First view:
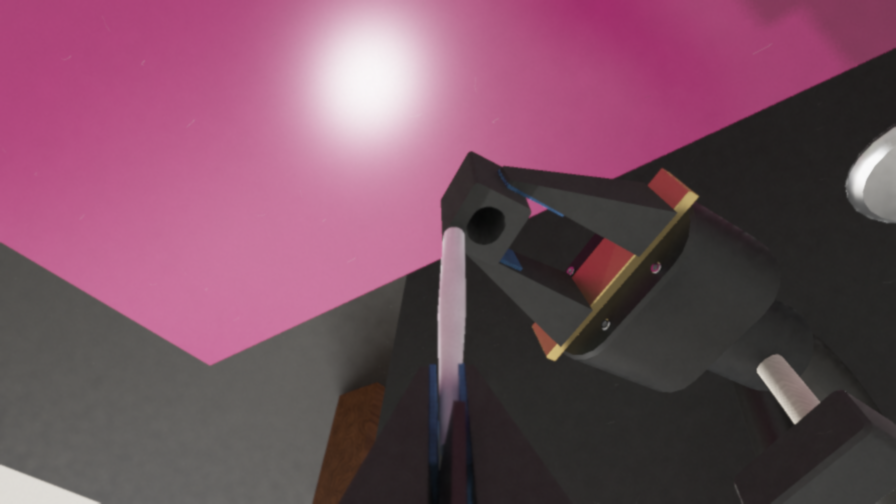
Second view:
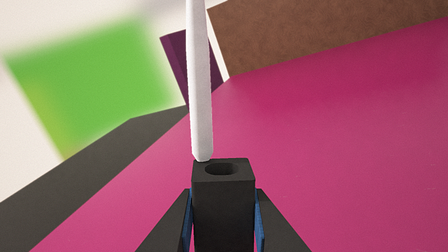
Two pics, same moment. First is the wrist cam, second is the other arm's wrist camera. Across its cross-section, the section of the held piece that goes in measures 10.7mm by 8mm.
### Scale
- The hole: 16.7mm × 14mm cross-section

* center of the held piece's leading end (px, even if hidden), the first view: (453, 235)
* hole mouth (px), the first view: (486, 226)
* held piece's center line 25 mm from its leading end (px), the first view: (452, 266)
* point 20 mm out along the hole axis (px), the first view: (491, 250)
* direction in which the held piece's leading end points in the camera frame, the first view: [0.04, -0.46, 0.89]
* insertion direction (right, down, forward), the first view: [-0.01, -0.46, 0.89]
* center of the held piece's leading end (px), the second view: (203, 159)
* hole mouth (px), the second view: (222, 168)
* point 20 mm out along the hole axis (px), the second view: (221, 128)
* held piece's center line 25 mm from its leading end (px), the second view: (200, 111)
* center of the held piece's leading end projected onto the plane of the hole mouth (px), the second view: (203, 161)
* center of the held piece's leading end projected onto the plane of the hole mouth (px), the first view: (453, 234)

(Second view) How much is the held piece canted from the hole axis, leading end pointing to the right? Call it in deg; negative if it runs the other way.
1

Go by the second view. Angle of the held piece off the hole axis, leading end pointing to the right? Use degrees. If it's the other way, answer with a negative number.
1

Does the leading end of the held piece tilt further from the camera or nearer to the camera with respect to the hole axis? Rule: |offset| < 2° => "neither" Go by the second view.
nearer

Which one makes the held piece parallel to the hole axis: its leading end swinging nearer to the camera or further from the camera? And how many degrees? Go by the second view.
further, 3°

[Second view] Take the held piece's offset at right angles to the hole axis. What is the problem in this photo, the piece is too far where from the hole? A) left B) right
A

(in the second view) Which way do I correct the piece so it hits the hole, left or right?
right

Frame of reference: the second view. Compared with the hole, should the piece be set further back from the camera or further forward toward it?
Further forward

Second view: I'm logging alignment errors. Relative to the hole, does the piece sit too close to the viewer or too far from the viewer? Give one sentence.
It sits too far from the viewer.

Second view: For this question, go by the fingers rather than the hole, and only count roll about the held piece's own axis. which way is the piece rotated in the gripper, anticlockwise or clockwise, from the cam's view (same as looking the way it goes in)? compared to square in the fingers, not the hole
clockwise

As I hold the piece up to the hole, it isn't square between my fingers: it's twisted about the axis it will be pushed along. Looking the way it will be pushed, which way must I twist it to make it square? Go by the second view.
Counterclockwise

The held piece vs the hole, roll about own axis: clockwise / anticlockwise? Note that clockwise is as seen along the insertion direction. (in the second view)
anticlockwise

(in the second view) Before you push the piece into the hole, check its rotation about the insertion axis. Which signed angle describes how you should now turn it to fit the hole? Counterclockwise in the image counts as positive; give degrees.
-20°

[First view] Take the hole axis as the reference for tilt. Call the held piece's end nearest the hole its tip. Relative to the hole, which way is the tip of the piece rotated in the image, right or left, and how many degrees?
Right, 3 degrees

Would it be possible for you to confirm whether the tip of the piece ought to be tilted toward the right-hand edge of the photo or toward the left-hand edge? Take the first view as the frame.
It ought to be tilted toward the left-hand edge.
